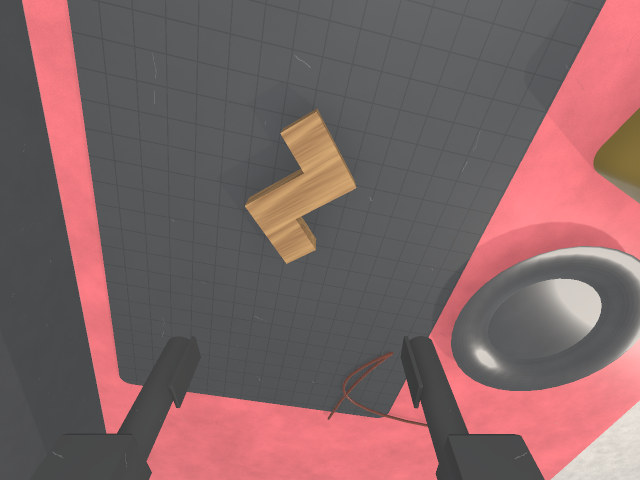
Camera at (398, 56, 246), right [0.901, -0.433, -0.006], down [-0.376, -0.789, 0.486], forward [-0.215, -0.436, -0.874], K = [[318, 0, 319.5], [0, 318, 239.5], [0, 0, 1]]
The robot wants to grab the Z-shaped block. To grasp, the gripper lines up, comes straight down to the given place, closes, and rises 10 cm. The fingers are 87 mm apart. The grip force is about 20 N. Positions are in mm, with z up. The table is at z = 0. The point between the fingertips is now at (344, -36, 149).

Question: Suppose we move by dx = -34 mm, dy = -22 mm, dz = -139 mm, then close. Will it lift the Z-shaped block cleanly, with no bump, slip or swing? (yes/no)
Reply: yes

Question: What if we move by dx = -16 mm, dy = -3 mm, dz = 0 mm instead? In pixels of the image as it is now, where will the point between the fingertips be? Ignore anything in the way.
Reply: (270, 360)

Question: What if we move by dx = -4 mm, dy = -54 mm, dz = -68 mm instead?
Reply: (337, 321)
